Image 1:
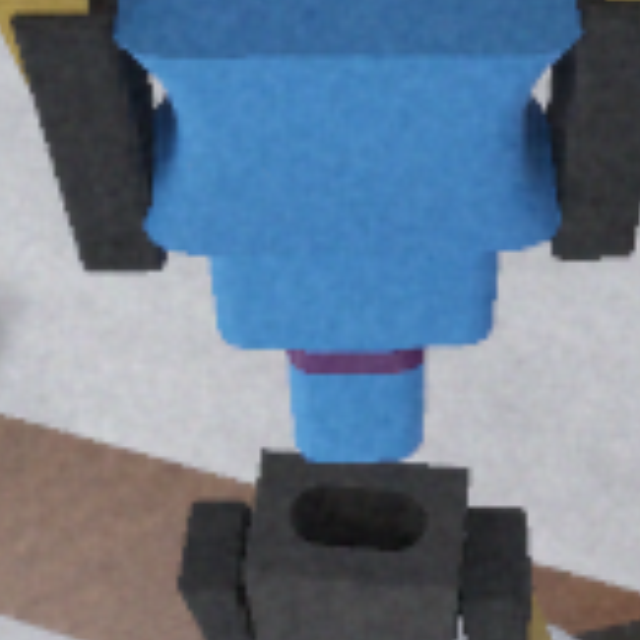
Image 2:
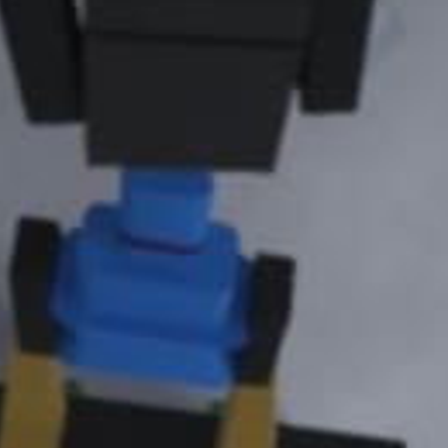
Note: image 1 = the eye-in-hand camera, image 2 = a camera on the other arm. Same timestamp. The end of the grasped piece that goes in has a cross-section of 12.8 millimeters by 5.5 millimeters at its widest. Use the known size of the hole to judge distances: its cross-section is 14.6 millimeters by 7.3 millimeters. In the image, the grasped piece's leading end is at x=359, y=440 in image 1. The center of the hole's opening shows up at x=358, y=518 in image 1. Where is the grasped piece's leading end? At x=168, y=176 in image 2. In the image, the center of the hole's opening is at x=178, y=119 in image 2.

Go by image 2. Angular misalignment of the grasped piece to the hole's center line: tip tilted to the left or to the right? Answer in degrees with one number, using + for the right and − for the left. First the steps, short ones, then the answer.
Tip at x=168, y=176
30 mm back along its center line: x=155, y=282
If it were straight, that would be at x=156, y=298
The difference has a component of 2.6 px to the left
At about 6.24 px/mm, that's 2.6 / 6.24 = 0.4 mm
Its tail end leans asin(0.4 / 30) = 1° that way, so its tip points to the right
Final answer: +1
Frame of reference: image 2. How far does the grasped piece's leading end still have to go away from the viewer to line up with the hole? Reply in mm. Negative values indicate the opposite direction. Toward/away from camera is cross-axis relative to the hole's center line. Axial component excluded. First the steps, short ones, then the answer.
Image 2: tip at x=168, y=176, hole at x=178, y=119
Image 1: tip at x=359, y=440, hole at x=358, y=518
Let g be the gap along the axis, d the offset away from image 2's camera, and s the offset to the right in image 2
s ≈ -0.5 mm
In image 2 it looks 7.1 mm out along the axis: 0.65 g - 0.76 d = 7.1
In image 1 it looks 7.4 mm out along the axis: 0.53 g + 0.85 d + 0.03 s = 7.4
Solving: g = 12.2 mm, d = 1.1 mm
Final answer: -1.1
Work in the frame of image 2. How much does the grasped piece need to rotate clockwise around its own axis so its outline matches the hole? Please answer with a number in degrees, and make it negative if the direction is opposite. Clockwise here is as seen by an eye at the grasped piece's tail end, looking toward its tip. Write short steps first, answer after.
Across its tip, its midline runs from x=123, y=168 to x=213, y=184
Matched to the hole, that would run from x=123, y=174 to x=213, y=178
So it's rolled about 8° anticlockwise
Final answer: +8
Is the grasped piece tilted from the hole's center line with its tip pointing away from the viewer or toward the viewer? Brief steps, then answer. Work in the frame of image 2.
Tip at x=168, y=176
30 mm back along its center line: x=155, y=282
If it were straight, that would be at x=156, y=298
The difference has a component of 15.8 px away from the viewer
At about 5.41 px/mm, that's 15.8 / 5.41 = 2.9 mm
Its tail end leans asin(2.9 / 30) = 6° that way, so its tip points toward the viewer
Final answer: Toward
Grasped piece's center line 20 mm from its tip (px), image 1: x=355, y=285
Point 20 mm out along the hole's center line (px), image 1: x=351, y=402
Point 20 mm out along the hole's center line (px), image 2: x=167, y=220
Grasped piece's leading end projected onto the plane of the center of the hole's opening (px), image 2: x=175, y=111
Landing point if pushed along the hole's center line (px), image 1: x=362, y=508
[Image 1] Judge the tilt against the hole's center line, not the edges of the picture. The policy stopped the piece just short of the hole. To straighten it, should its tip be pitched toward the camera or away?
Its tip should be pitched away from the camera.
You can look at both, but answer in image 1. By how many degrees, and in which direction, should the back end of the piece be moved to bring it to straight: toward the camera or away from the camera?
6°, toward the camera
